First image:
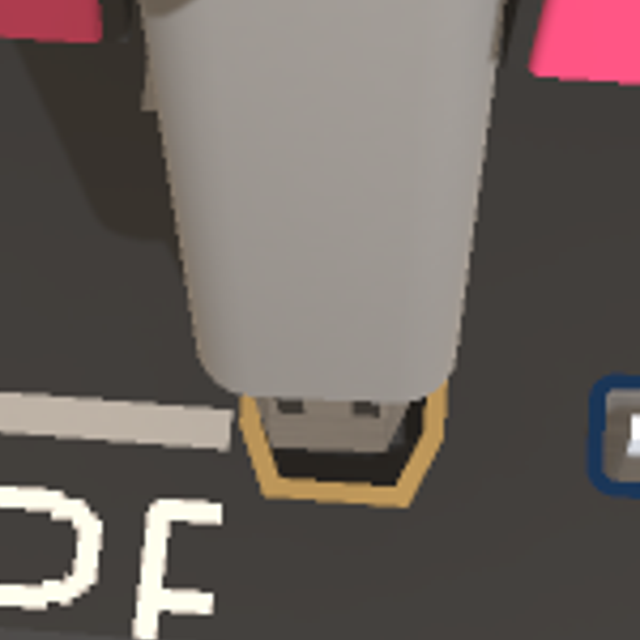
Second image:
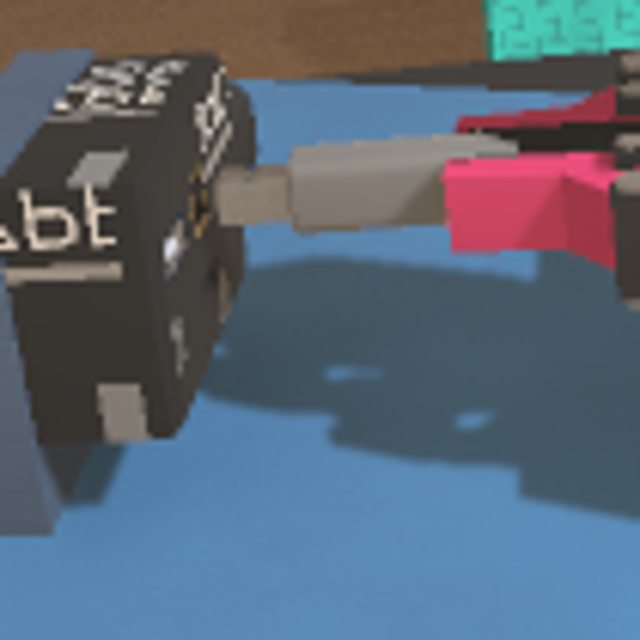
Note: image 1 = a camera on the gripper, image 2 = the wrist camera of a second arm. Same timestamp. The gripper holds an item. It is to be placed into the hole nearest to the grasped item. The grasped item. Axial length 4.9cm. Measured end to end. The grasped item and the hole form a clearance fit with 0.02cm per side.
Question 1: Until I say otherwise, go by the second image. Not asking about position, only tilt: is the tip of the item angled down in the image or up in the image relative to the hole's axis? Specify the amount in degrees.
down, 1°

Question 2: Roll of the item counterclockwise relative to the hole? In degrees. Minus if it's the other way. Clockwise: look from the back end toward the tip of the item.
2

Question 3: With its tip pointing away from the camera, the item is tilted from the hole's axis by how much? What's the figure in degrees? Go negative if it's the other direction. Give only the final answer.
0

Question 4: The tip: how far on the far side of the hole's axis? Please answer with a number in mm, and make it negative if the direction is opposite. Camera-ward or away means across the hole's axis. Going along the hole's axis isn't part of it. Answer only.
0.6

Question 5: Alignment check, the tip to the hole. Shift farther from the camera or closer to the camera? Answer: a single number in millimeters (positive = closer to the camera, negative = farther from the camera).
0.6

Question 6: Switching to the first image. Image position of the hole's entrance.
(343, 413)

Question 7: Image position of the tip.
(332, 384)

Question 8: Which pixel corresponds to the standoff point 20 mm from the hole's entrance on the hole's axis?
(350, 221)

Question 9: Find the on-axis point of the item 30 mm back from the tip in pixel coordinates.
(329, 45)

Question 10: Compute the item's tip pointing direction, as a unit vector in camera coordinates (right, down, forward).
[-0.02, 0.32, 0.95]

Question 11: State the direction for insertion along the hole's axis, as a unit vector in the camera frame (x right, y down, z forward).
[-0.04, 0.34, 0.94]

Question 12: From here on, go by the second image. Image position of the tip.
(220, 196)

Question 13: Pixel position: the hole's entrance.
(199, 198)

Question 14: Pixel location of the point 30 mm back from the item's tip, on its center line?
(404, 182)

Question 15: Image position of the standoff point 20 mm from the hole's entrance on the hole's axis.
(320, 192)

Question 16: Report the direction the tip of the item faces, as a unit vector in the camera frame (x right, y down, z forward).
[-1.00, 0.07, 0.06]

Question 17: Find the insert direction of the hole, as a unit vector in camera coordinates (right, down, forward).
[-1.00, 0.04, 0.07]

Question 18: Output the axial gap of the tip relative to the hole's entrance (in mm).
3.5 mm

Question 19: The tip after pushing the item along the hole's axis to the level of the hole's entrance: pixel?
(199, 197)

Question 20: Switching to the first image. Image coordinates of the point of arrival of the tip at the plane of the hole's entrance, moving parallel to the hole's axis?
(331, 412)
